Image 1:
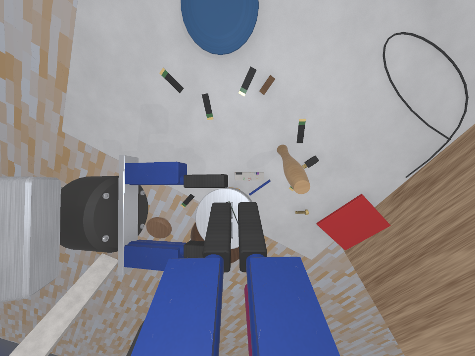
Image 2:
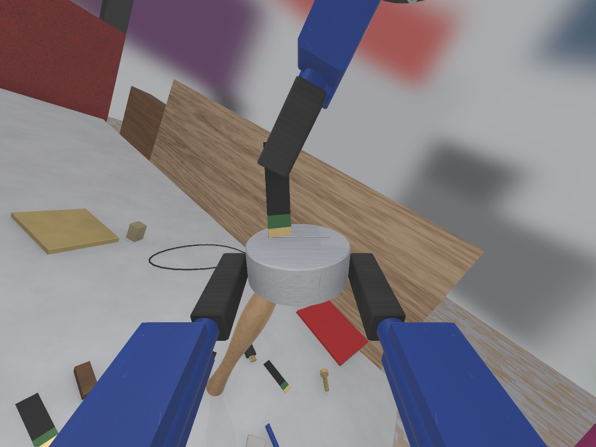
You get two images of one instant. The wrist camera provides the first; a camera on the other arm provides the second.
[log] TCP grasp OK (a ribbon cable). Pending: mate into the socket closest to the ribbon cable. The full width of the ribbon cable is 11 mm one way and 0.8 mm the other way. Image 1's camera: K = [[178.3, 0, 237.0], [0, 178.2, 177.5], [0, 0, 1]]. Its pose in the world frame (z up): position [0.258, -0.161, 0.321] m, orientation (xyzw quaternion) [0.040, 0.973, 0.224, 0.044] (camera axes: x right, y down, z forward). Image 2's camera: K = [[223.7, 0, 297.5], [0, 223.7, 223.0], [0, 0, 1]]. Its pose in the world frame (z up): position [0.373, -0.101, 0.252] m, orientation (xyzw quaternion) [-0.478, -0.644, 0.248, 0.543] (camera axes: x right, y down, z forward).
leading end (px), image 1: (231, 207)
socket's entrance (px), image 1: (231, 210)
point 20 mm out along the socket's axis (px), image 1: (227, 215)
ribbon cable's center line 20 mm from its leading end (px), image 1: (233, 211)
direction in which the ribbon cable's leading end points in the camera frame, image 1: [-0.08, 0.06, 1.00]
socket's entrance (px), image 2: (284, 236)
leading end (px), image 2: (280, 236)
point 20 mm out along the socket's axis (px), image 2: (283, 194)
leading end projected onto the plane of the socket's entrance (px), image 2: (280, 236)
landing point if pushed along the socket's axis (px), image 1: (231, 207)
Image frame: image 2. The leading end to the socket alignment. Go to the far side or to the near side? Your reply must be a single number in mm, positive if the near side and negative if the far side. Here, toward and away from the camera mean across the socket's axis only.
0.2
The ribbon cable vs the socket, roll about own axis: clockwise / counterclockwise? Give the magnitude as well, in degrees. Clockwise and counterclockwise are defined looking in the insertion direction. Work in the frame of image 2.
23 degrees counterclockwise
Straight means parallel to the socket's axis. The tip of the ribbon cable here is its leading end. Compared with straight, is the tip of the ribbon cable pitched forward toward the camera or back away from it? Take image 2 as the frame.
The tip is pitched forward toward the camera.
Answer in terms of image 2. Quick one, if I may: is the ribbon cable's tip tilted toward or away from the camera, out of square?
Toward
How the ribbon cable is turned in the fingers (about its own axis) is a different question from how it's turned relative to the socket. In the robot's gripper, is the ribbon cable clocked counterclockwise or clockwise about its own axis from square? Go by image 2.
counterclockwise
